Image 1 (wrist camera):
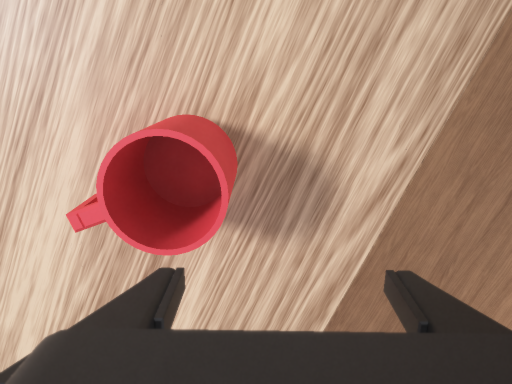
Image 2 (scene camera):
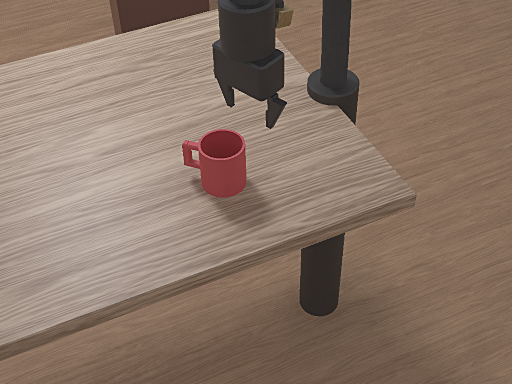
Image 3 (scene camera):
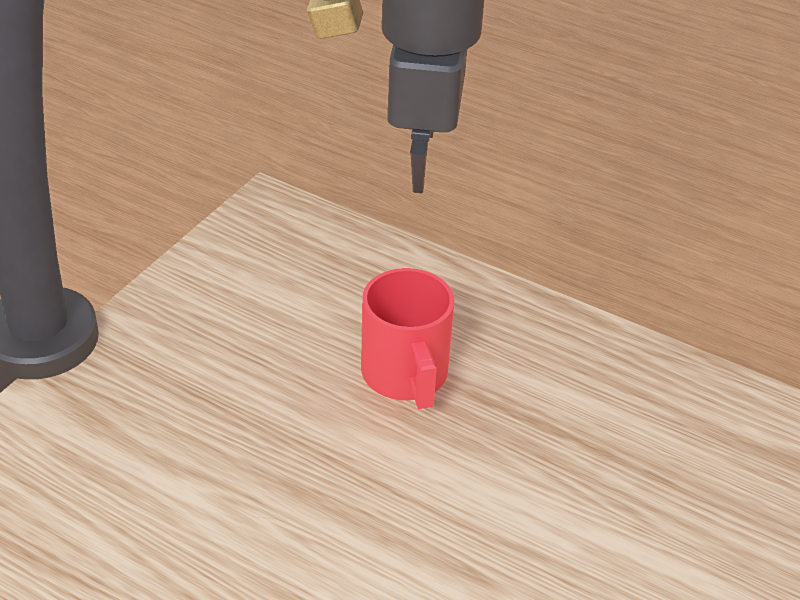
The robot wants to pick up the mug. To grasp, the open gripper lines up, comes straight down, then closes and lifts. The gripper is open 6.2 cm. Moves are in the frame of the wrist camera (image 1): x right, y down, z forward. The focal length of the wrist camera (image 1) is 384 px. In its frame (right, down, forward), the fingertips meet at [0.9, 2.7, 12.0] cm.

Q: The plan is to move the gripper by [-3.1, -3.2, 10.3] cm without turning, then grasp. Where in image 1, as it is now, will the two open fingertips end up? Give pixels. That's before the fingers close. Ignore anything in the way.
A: [165, 183] and [271, 184]

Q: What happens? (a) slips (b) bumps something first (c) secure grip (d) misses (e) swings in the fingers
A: c

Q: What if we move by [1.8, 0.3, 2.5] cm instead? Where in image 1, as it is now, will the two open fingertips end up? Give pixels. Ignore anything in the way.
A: [243, 270] and [409, 272]

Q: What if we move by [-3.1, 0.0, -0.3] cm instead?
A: [82, 279] and [285, 282]

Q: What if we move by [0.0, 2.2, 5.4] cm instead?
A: [207, 299] and [344, 301]

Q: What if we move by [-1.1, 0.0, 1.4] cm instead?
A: [159, 269] and [338, 271]

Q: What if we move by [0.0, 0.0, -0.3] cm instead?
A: [184, 280] and [388, 282]

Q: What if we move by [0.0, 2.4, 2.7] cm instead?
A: [196, 325] and [359, 327]

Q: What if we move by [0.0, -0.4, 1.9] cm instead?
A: [194, 255] and [366, 257]
